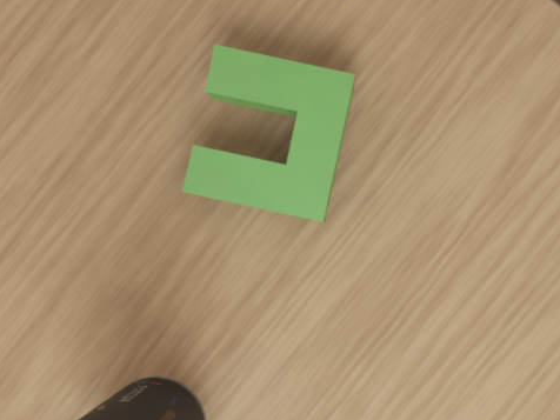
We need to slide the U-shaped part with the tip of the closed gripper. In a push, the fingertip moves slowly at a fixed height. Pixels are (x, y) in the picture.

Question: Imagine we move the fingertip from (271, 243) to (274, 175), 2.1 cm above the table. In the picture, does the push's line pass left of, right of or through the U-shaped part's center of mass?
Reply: Through it

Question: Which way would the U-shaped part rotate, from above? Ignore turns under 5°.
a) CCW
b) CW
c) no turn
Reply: c
